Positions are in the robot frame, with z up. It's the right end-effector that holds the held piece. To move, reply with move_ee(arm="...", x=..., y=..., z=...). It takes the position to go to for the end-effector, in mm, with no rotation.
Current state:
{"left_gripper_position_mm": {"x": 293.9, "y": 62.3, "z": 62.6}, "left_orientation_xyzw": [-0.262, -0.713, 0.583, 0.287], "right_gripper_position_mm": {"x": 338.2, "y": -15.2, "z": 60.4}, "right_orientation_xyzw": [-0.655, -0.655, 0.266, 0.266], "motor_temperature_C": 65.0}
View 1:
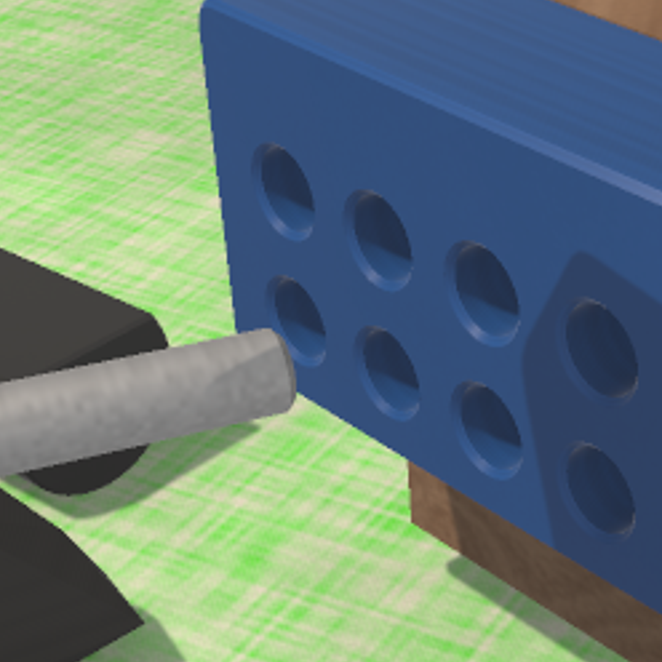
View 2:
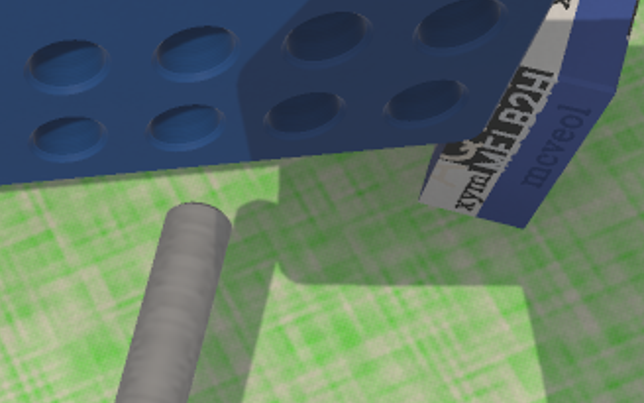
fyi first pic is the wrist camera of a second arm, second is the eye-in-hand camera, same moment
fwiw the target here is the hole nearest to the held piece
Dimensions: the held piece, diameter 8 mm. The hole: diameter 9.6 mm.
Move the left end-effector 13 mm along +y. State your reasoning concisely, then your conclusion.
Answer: Now at {"x": 293.9, "y": 62.3, "z": 62.6}
Move by {"x": 0.0, "y": 13.0, "z": 0.0}
x: 293.9 + 0.0 = 293.9
y: 62.3 + 13.0 = 75.3
z: 62.6 + 0.0 = 62.6
=> move_ee(arm="left", x=293.9, y=75.3, z=62.6)
